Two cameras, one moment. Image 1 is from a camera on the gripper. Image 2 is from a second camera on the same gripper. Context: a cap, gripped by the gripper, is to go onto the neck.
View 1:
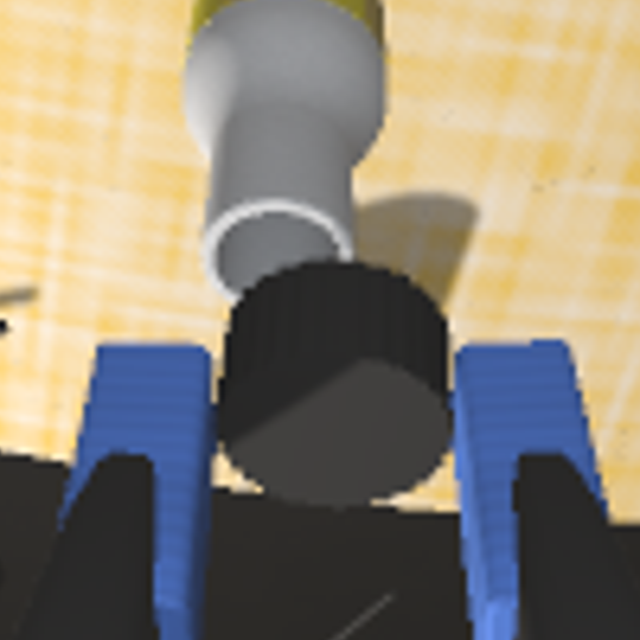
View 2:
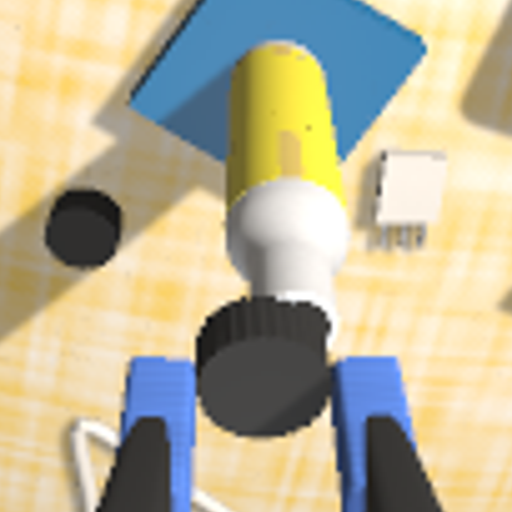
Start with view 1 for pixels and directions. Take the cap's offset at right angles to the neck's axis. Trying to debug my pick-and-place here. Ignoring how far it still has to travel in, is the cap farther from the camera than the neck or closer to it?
Farther
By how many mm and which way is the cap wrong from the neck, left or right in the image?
5.4 mm right
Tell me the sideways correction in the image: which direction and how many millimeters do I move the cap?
Left, 5.4 mm
